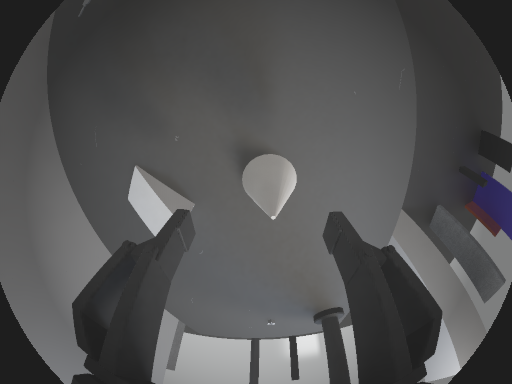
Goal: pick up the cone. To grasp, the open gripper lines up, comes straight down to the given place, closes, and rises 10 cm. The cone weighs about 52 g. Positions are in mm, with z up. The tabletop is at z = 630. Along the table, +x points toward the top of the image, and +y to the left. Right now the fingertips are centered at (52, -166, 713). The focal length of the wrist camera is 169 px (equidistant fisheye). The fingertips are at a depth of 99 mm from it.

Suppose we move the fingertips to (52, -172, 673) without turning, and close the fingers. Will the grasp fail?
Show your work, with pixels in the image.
Open fingertips: (216, 192) and (317, 193)
Their height above the table: 43 mm
Way in: clear.
The fingers overlap it by 21 mm from their tips.
Width at the pads: 20 mm
Once gripped, the pads press on it about 25° from head-on.
Weight: about 52 g
Center of mass: (270, 187), 4 mm horizontally from the middle of where it's gripped
The pads can hold that.
Answer: No.
